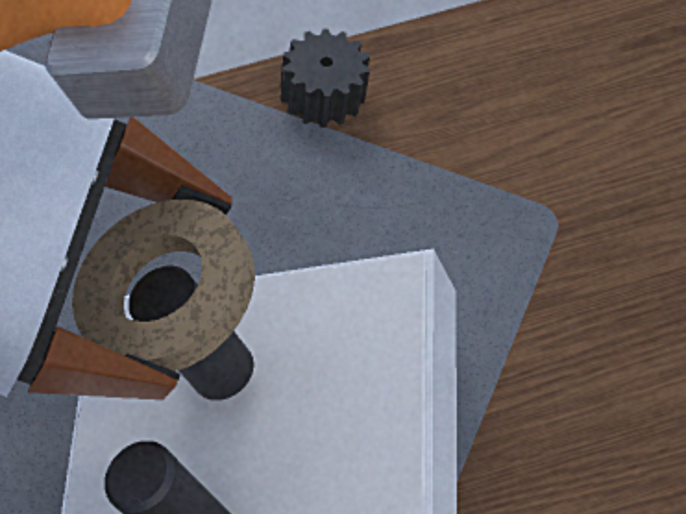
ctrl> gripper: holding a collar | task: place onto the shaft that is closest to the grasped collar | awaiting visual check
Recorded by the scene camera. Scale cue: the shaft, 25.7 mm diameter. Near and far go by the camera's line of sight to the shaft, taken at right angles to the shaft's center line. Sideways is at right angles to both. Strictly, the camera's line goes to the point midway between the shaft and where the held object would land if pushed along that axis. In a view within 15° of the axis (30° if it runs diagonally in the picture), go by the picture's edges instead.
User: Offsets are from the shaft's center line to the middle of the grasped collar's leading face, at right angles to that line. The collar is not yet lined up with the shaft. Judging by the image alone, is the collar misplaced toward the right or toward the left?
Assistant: Toward the right
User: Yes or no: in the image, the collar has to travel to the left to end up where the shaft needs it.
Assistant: Yes
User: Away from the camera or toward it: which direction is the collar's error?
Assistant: Toward the camera.
